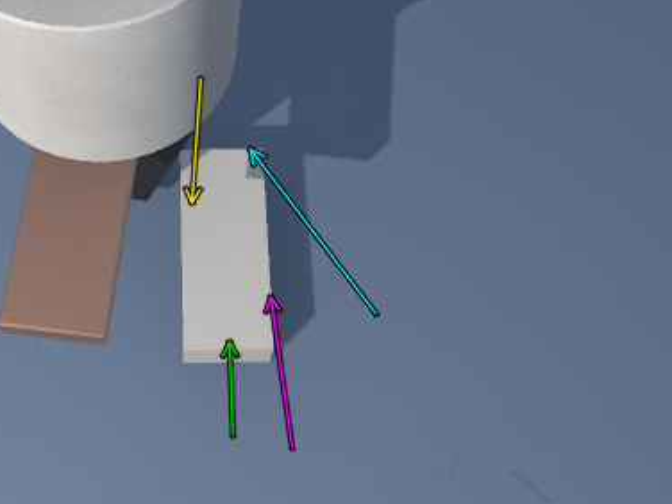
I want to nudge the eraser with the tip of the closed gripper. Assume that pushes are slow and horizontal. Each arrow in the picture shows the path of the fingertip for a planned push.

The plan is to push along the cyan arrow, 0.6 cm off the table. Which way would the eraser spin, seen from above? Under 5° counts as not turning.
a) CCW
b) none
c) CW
a
